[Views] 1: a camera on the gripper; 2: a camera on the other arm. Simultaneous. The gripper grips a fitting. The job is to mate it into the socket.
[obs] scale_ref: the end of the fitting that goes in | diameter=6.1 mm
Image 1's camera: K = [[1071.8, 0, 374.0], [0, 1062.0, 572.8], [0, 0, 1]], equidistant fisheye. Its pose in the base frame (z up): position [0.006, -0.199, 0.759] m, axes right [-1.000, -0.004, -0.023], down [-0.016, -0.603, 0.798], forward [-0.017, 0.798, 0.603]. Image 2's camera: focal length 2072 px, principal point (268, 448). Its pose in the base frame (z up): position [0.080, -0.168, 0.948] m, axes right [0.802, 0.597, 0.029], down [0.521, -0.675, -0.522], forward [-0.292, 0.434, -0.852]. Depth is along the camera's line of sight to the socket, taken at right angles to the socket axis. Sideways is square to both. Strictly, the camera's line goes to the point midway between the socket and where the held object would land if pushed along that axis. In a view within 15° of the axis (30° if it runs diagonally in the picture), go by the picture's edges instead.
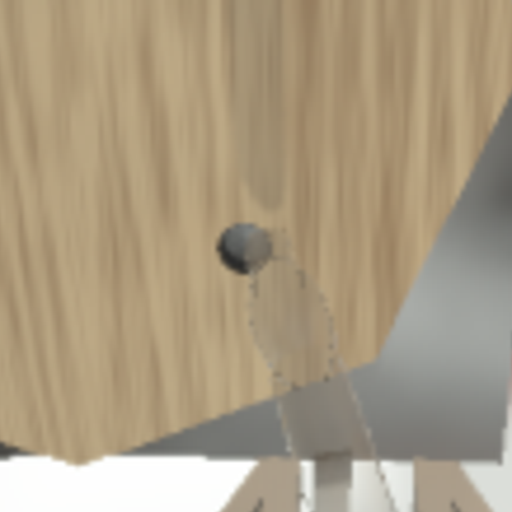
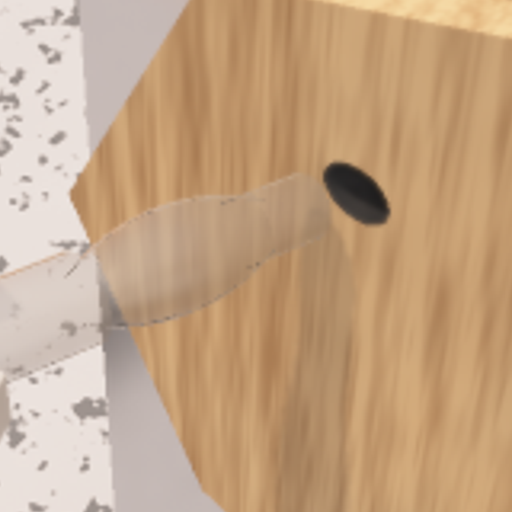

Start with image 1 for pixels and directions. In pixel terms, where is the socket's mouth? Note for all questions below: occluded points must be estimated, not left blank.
(244, 248)
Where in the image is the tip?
(266, 246)
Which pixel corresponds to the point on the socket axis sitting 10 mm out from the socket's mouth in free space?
(236, 276)
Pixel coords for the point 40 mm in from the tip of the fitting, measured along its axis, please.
(339, 472)
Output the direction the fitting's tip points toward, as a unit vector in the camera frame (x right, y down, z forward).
[-0.25, -0.77, 0.58]
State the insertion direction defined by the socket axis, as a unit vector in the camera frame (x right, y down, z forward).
[0.00, -0.60, 0.80]
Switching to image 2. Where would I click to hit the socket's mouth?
(356, 194)
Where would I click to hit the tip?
(309, 205)
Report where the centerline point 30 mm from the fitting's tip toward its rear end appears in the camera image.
(32, 317)
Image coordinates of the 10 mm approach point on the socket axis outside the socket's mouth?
(288, 266)
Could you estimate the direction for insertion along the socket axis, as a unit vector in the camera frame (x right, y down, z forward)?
[0.60, -0.68, 0.43]
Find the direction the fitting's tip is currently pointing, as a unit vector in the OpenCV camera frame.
[0.75, -0.37, 0.55]
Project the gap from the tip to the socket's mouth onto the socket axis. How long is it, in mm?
2.7 mm
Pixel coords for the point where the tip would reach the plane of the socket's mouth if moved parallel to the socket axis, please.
(327, 186)
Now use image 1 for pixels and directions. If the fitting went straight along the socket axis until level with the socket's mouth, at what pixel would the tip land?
(268, 239)
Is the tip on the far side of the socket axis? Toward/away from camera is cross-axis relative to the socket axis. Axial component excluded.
no
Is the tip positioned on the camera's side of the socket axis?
yes
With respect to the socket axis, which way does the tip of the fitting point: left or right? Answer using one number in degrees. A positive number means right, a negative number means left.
-18
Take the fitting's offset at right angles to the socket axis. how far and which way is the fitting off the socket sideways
2.6 mm right
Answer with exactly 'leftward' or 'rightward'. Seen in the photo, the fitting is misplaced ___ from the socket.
rightward
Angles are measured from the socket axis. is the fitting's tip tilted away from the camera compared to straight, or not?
no
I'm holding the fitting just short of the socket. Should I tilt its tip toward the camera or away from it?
Away from the camera.
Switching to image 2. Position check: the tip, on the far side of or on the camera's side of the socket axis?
far side
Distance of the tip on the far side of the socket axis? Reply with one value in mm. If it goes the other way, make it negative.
2.3
